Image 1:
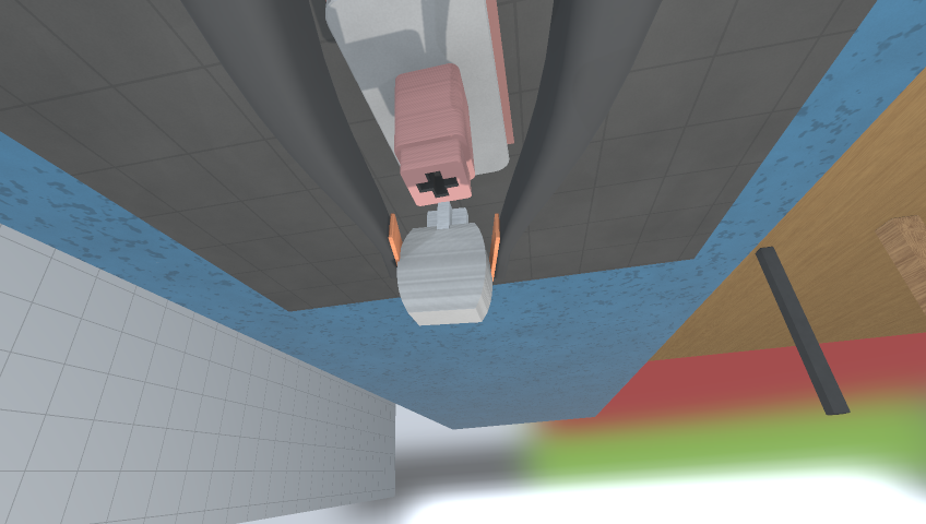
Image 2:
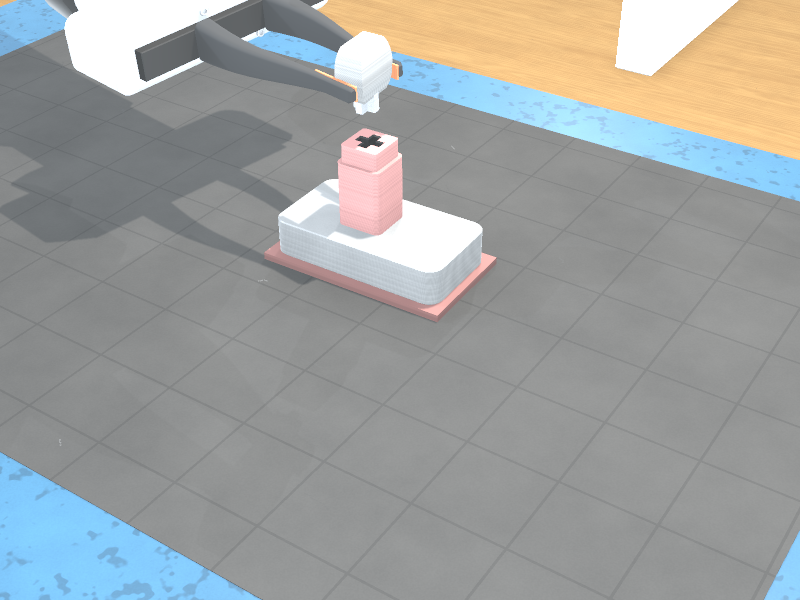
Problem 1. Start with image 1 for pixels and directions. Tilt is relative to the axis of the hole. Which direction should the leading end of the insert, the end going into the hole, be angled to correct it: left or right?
left
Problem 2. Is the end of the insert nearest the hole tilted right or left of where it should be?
right
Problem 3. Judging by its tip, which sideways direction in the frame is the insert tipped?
Right
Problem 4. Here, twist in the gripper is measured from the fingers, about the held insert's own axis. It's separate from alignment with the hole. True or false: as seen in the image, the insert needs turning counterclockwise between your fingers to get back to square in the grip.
False
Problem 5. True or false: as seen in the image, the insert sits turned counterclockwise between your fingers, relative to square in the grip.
True
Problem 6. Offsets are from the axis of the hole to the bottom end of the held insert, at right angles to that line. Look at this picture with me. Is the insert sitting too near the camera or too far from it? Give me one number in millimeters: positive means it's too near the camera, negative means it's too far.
+5 mm
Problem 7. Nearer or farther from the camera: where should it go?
farther
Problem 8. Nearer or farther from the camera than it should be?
nearer
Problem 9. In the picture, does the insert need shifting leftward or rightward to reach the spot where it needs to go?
It needs shifting leftward.
